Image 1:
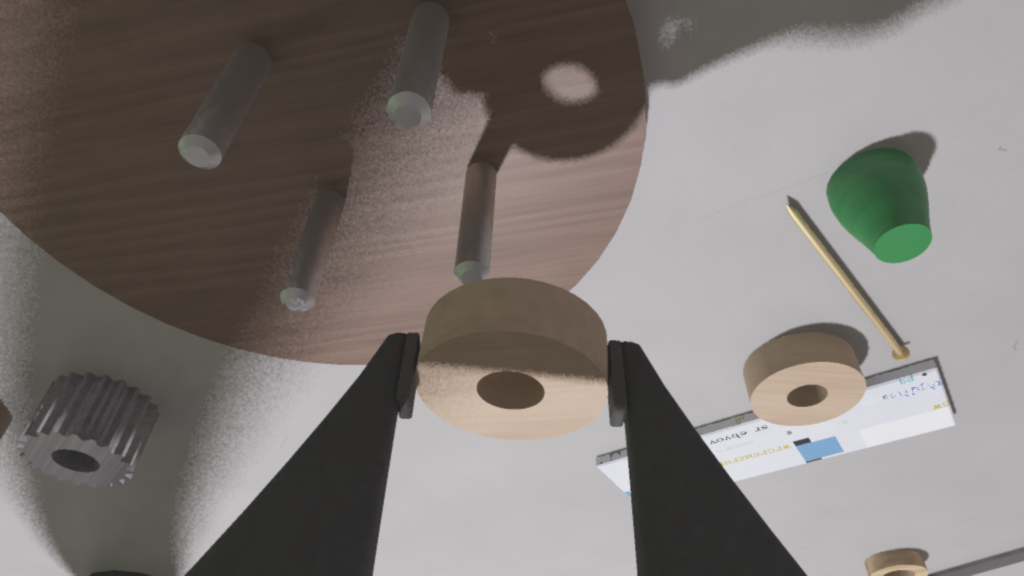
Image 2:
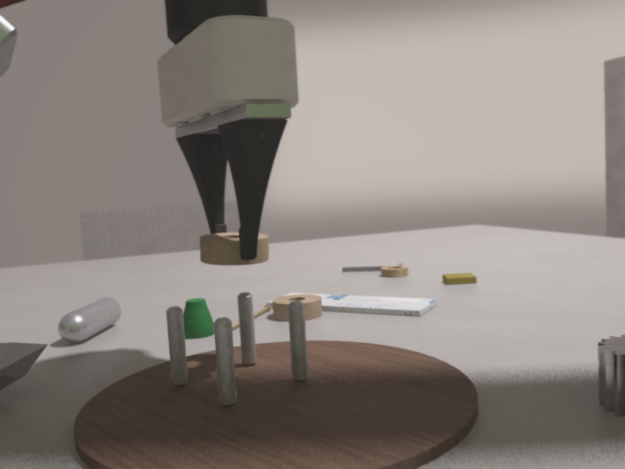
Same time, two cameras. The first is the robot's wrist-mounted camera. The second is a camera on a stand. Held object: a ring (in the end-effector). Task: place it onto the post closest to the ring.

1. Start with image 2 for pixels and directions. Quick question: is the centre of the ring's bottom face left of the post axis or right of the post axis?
Left
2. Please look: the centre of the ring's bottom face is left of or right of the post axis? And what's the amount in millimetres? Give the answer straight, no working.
Left, 3.5 mm
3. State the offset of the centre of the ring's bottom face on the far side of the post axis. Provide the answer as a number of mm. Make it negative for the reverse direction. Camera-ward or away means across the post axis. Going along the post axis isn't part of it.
8.3
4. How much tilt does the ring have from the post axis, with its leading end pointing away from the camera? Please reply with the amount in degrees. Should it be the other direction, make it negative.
2
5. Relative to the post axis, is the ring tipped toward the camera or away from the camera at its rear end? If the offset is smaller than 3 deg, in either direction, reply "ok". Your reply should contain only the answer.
ok
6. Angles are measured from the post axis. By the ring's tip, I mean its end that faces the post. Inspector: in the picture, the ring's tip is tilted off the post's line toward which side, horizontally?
Left
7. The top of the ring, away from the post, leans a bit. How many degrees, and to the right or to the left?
3° to the right
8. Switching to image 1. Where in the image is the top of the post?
(471, 278)
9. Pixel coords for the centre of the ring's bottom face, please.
(515, 337)
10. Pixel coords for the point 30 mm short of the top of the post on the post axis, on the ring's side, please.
(458, 408)
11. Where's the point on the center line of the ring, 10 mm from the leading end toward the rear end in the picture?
(511, 384)
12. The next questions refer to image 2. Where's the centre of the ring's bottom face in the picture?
(234, 259)
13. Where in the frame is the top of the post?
(244, 292)
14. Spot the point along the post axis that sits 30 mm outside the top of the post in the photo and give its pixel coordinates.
(240, 229)
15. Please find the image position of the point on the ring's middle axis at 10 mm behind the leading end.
(234, 239)
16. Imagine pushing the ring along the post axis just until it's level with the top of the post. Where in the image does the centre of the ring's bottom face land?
(237, 290)
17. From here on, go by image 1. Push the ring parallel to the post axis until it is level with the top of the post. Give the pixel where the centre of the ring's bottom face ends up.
(517, 279)
